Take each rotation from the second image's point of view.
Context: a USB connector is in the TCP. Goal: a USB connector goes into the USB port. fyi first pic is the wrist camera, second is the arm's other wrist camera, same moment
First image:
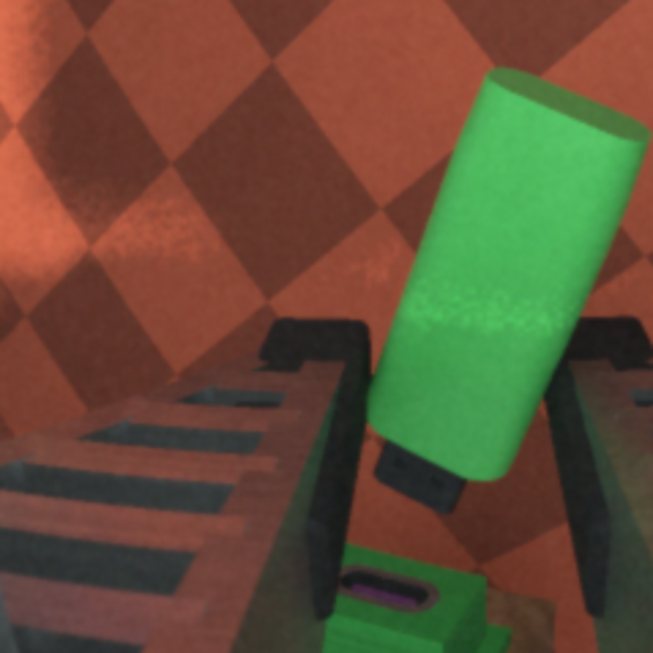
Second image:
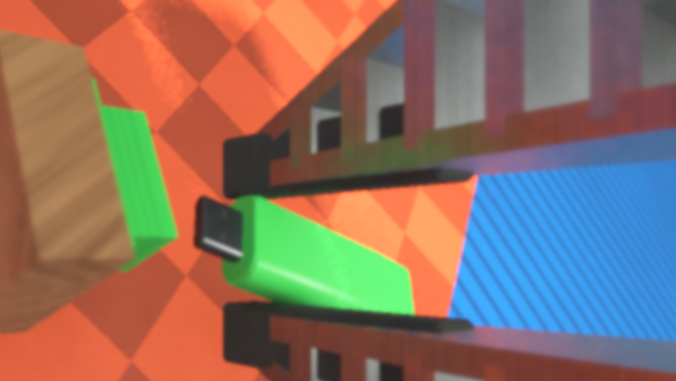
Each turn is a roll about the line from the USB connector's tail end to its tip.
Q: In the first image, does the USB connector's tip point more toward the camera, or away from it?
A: away

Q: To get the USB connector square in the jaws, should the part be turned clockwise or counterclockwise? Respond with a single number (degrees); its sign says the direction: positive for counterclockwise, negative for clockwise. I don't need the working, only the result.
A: -22

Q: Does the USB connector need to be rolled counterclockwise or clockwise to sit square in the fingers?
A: clockwise
